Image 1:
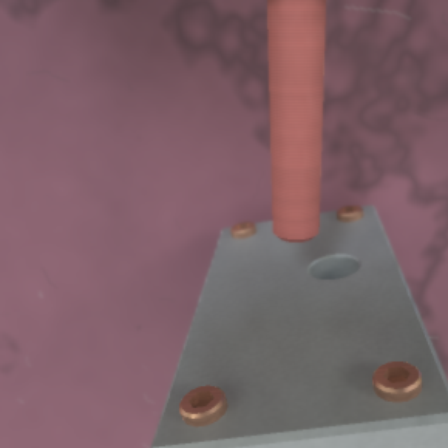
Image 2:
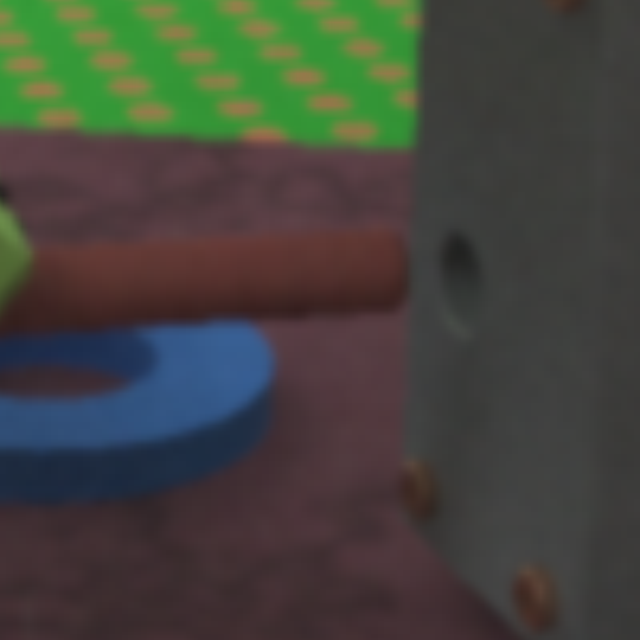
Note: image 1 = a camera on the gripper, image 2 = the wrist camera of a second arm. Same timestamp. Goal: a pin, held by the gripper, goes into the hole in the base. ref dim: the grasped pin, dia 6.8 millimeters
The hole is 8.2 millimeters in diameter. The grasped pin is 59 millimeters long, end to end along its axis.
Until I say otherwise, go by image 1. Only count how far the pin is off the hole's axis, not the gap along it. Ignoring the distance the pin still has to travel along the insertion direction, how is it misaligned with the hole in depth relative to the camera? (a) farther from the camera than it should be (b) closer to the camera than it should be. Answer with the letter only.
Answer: b
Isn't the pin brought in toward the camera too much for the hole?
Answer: Yes
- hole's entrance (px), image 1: (334, 266)
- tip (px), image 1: (295, 235)
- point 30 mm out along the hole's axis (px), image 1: (306, 57)
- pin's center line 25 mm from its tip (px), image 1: (296, 37)
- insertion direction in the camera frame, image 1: [0.16, 0.83, 0.54]
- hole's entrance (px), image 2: (459, 284)
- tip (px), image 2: (401, 269)
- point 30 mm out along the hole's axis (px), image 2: (121, 327)
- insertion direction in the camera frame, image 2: [0.94, -0.06, 0.35]
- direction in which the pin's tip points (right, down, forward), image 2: [0.98, -0.03, 0.19]
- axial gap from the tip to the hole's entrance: 7.9 mm
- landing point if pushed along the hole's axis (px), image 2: (488, 258)
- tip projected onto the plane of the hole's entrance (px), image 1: (303, 282)
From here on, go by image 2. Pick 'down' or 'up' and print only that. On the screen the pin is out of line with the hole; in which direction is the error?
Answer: up
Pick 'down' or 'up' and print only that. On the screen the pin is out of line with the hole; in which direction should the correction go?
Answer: down
